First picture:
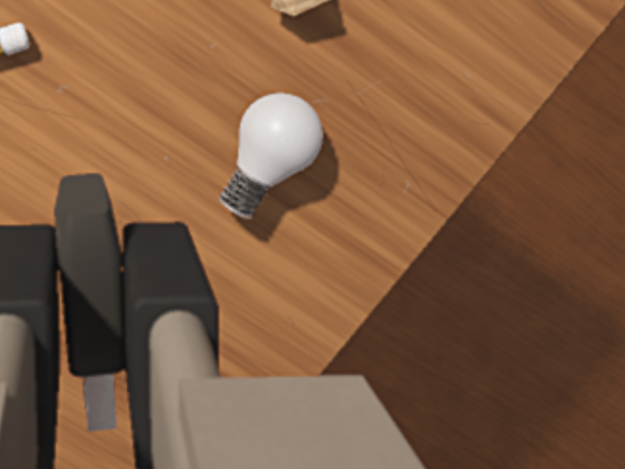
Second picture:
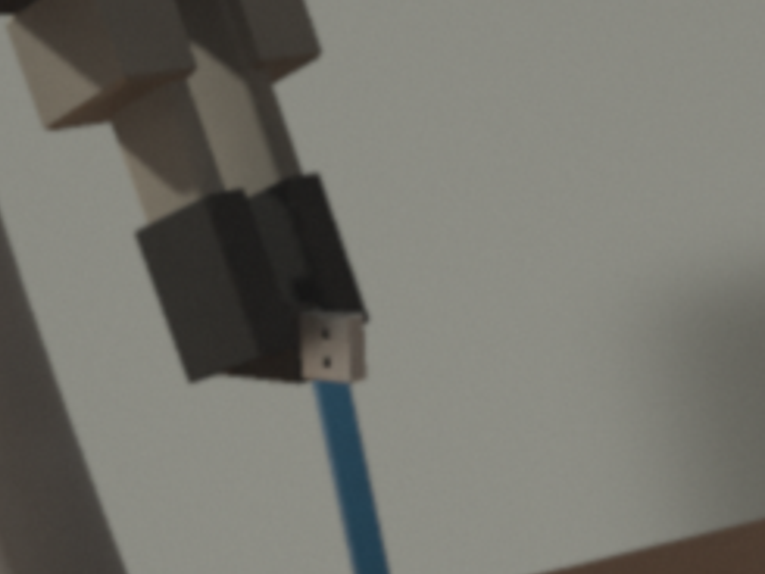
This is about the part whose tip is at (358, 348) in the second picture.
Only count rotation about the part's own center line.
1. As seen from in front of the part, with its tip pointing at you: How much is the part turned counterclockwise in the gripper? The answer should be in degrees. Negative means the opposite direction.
-5

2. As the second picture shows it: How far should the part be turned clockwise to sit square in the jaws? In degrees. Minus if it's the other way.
-5
